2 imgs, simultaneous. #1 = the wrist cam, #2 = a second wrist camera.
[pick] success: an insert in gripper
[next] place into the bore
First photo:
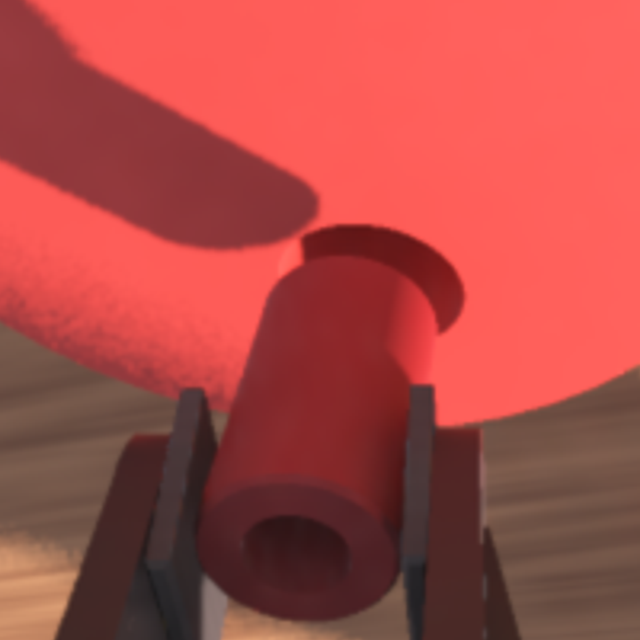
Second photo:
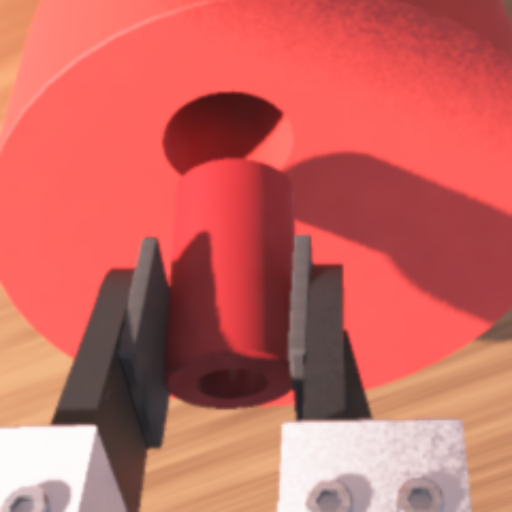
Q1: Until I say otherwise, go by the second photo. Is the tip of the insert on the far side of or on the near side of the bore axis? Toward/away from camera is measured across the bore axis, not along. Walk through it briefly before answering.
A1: The second photo: leading end at (235, 193), bore at (228, 142)
The first photo: leading end at (349, 326), bore at (371, 288)
Let g be the gap along the axis, d the offset away from the second photo's camera, and s the offset to the right in the second photo
s ≈ 0.7 mm
In the second photo it looks 7.3 mm out along the axis: 0.66 g + 0.75 d = 7.3
In the first photo it looks 4.0 mm out along the axis: 0.78 g - 0.62 d + 0.09 s = 4.0
Solving: g = 7.5 mm, d = 3.1 mm
Final answer: far side

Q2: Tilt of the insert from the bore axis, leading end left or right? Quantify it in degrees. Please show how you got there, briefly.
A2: Leading end at (235, 193)
20 mm back along its center line: (233, 324)
If it were straight, that would be at (238, 305)
The difference has a component of 5.9 px left
At about 7.94 px/mm, that's 5.9 / 7.94 = 0.7 mm
Its rear end leans asin(0.7 / 20) = 2° that way, so its leading end points right
Final answer: right, 2 degrees

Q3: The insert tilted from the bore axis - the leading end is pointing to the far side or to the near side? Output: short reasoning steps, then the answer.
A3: Leading end at (235, 193)
20 mm back along its center line: (233, 324)
If it were straight, that would be at (238, 305)
The difference has a component of 21.2 px to the far side
At about 5.1 px/mm, that's 21.2 / 5.1 = 4.2 mm
Its rear end leans asin(4.2 / 20) = 12° that way, so its leading end points to the near side
Final answer: near side

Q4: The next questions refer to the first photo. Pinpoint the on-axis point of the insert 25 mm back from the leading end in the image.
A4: (302, 527)

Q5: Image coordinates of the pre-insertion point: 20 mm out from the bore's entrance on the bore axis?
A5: (332, 457)

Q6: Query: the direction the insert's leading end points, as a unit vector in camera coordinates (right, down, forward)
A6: [0.05, -0.50, 0.86]

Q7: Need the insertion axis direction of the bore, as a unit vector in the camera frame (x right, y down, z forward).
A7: [0.10, -0.67, 0.74]

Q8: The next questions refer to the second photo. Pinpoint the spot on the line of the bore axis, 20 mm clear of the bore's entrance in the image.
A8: (231, 243)

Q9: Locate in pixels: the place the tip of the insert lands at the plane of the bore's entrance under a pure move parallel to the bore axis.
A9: (234, 157)

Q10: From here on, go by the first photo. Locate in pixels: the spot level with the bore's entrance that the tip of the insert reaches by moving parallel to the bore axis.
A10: (363, 267)
